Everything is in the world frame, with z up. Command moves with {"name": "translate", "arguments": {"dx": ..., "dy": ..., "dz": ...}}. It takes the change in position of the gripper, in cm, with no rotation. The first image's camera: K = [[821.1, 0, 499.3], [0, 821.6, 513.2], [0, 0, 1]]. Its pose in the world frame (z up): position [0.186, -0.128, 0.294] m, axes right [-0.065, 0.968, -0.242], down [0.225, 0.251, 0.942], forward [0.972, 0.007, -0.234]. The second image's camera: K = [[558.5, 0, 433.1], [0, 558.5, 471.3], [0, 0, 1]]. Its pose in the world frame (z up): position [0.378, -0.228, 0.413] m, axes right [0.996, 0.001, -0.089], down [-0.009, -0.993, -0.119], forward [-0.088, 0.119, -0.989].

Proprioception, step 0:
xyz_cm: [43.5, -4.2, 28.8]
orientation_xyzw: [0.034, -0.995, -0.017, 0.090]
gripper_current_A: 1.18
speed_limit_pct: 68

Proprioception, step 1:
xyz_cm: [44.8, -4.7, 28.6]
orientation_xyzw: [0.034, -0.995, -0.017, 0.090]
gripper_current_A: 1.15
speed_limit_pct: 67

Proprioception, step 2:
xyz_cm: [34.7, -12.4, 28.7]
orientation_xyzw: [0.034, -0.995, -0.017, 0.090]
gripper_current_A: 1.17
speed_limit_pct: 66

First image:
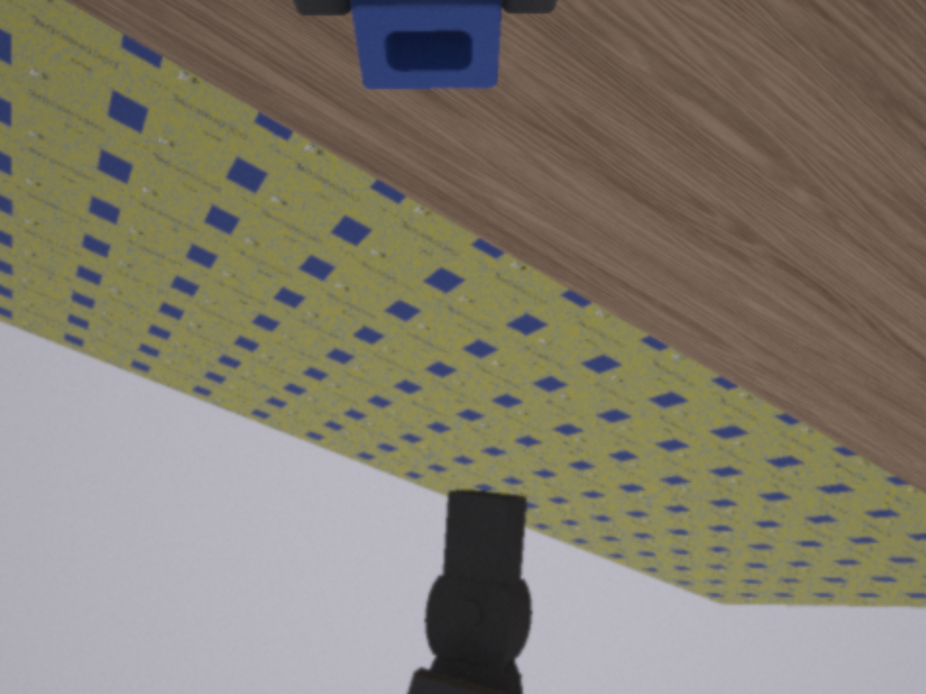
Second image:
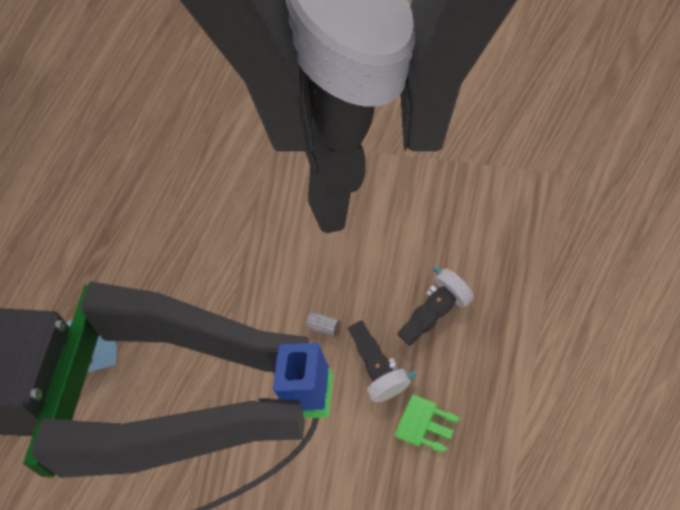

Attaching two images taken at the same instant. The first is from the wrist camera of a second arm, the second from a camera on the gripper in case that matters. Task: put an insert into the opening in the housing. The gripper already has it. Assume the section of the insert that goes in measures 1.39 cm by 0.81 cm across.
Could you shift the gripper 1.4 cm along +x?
{"name": "translate", "arguments": {"dx": 1.4, "dy": 0.0, "dz": 0.0}}
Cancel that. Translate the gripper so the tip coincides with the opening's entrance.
{"name": "translate", "arguments": {"dx": -3.0, "dy": -2.7, "dz": -6.3}}
